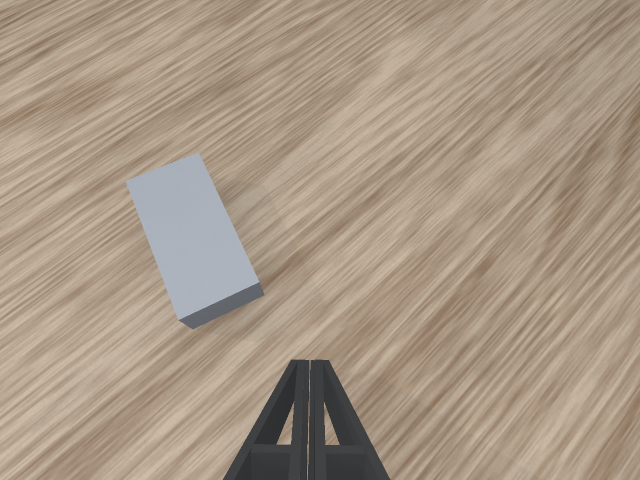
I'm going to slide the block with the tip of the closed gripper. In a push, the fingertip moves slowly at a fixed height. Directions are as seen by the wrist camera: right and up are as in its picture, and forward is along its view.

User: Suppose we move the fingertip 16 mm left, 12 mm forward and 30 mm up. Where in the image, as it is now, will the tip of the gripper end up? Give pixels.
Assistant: (255, 257)

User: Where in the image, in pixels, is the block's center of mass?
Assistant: (195, 238)

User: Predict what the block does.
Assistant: It slides, and turns counterclockwise by about 15° (seen from above).

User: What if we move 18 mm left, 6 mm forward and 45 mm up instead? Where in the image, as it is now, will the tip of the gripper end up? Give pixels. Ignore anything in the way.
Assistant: (241, 201)
